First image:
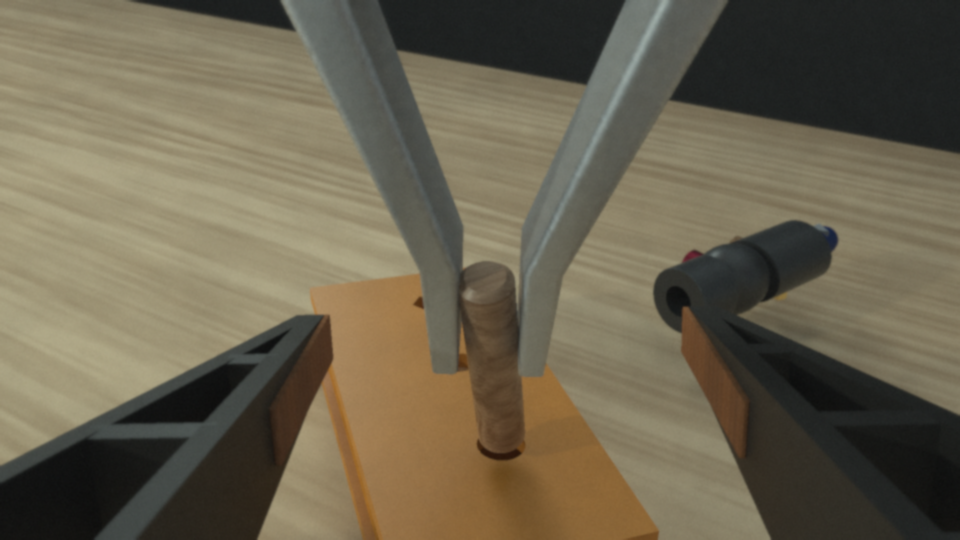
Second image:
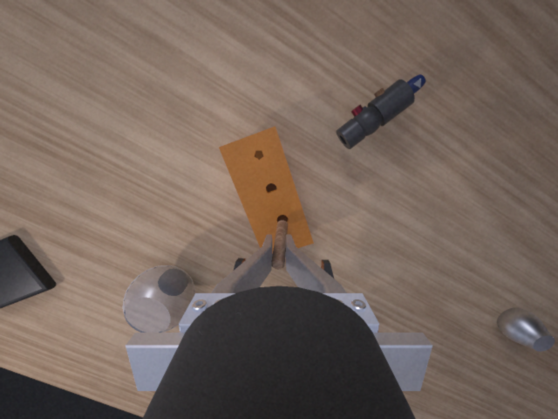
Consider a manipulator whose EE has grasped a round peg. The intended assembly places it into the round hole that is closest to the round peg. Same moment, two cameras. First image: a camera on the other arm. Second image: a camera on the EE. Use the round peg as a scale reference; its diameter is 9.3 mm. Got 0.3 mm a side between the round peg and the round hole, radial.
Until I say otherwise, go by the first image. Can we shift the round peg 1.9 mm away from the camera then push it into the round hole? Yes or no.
No. Tilt the round peg's tail end 5° right and 19° away from the camera, pivoting on its tip. Then make that move, and guide it straight in.
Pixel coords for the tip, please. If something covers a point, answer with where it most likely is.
[501, 435]
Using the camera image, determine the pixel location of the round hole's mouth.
[501, 444]
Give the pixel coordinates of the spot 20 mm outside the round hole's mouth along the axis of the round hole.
[504, 361]
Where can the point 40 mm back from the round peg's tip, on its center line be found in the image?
[487, 301]
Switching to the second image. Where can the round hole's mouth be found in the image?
[282, 220]
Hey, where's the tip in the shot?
[282, 223]
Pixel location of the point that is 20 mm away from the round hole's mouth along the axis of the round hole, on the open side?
[283, 228]
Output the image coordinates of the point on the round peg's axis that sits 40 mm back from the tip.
[278, 259]
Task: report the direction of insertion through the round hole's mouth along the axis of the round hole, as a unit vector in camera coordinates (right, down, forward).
[0.00, -0.29, 0.96]
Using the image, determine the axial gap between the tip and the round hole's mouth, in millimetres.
3.7 mm
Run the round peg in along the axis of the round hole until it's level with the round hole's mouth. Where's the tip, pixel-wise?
[282, 222]
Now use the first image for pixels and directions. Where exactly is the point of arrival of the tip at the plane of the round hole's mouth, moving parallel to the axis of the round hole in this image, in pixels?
[501, 450]
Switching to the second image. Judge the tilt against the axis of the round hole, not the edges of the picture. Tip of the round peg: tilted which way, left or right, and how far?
6° to the right
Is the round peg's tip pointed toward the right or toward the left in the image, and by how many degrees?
Toward the right, 6°
